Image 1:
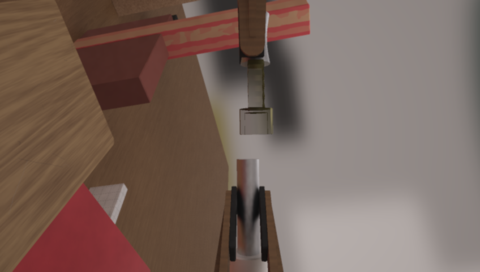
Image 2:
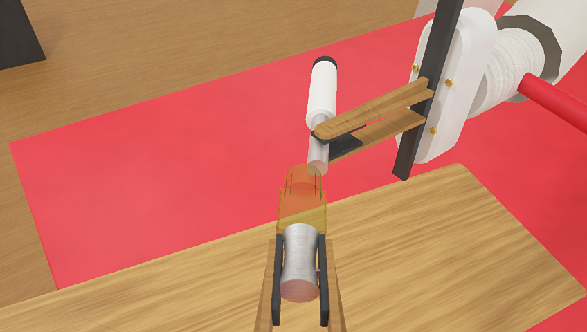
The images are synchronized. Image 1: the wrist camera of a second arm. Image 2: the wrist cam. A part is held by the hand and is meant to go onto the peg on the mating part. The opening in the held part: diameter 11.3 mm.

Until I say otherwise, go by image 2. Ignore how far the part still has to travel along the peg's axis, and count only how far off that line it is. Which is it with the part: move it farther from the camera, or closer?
Move it farther from the camera, 4.3 mm.

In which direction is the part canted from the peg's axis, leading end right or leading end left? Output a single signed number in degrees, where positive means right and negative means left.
-3

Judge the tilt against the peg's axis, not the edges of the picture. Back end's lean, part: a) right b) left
a
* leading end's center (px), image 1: (256, 134)
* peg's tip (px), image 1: (247, 159)
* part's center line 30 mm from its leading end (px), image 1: (255, 73)
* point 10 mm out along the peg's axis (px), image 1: (247, 137)
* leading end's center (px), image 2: (303, 176)
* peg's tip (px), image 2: (317, 168)
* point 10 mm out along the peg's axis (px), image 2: (316, 182)
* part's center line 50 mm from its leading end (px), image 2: (299, 270)
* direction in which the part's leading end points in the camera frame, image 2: [0.06, -0.65, 0.76]
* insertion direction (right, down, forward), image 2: [0.11, -0.64, 0.76]
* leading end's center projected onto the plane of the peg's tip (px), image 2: (305, 160)
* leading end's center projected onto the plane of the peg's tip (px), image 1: (256, 158)
